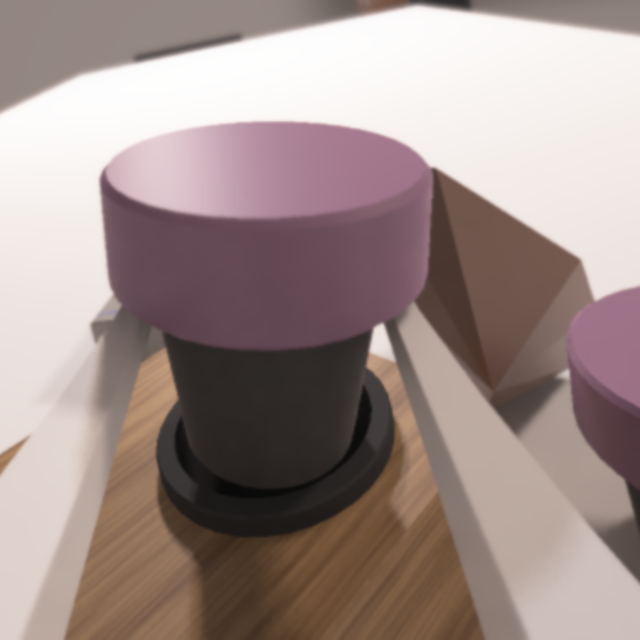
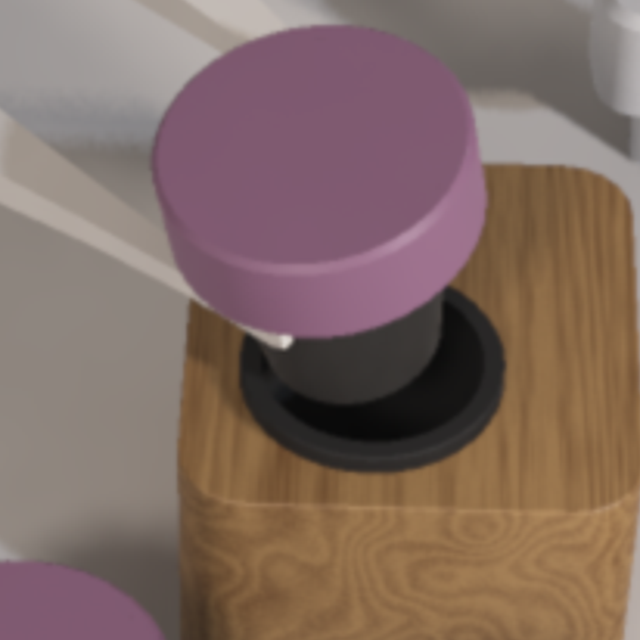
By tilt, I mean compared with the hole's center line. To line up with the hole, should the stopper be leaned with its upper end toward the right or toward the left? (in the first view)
Its upper end should be leaned toward the left.
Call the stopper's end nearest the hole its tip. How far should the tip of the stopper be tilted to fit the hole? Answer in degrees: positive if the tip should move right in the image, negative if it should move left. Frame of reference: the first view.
+10°
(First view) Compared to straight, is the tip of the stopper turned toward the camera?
No
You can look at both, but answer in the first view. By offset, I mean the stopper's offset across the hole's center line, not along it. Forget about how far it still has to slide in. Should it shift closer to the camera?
No
